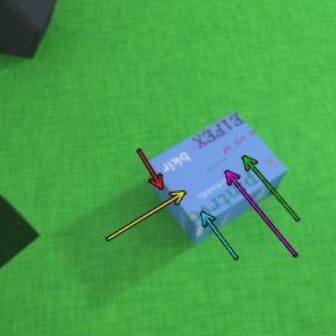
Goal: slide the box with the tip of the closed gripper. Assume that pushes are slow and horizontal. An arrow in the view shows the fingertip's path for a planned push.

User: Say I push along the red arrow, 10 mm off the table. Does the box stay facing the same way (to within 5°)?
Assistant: No.
